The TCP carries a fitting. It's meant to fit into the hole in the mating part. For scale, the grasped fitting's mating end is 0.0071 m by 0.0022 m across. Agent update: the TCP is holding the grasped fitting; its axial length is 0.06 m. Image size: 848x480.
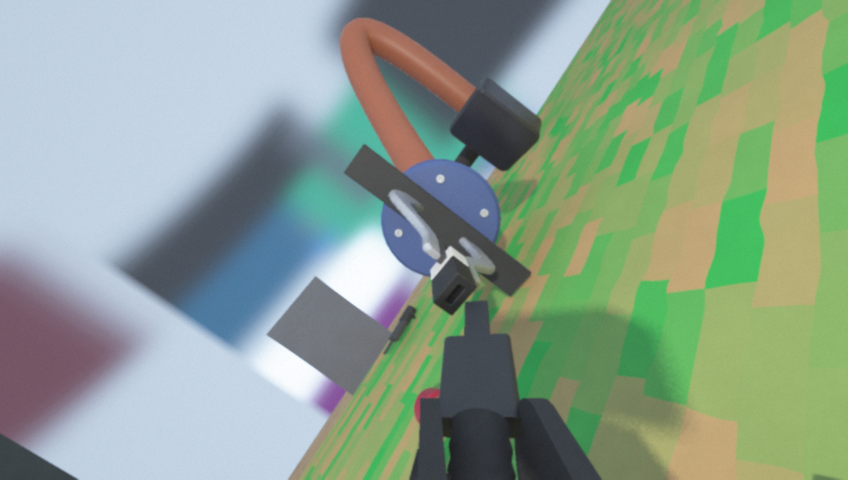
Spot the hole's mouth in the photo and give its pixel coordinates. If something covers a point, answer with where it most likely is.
(454, 295)
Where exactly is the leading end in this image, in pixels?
(476, 303)
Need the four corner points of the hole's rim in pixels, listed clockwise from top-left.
(459, 284), (465, 288), (450, 305), (444, 301)
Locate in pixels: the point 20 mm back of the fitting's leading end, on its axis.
(477, 352)
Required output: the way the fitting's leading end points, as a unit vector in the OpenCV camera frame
[0.13, -0.45, 0.88]
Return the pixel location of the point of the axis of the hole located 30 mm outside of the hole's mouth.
(467, 350)
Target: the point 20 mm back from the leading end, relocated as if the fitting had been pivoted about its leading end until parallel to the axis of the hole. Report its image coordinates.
(489, 339)
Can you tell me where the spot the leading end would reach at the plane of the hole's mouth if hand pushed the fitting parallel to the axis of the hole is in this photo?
(474, 298)
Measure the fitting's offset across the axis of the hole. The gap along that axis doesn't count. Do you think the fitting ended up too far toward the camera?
No
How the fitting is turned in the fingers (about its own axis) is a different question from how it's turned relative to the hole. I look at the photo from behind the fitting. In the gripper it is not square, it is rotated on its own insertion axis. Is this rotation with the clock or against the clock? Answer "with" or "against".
against
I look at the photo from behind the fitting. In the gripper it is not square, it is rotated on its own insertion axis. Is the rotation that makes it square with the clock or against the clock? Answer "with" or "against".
with
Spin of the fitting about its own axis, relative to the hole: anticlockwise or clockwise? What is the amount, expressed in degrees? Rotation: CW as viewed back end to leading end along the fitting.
42 deg clockwise
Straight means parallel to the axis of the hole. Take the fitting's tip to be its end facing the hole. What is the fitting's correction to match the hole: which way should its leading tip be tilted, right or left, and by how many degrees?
Left, 11 degrees
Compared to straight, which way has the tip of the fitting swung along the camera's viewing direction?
Toward the camera
